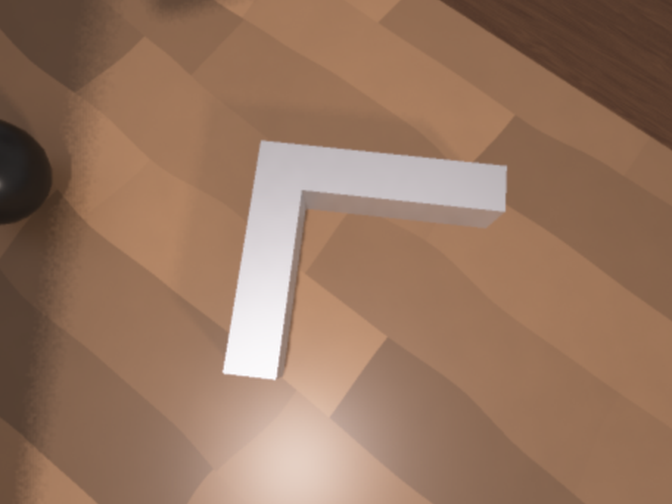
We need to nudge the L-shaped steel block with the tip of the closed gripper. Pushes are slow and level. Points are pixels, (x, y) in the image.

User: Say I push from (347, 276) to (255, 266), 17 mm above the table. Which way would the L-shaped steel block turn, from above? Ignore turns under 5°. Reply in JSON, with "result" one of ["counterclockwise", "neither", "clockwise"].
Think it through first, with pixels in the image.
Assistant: In the image, it goes mostly left.
The center of mass is at (333, 225).
The push's line passes below the center of mass.
Pushing left, below the center of mass, turns it clockwise.
Answer: {"result": "clockwise"}
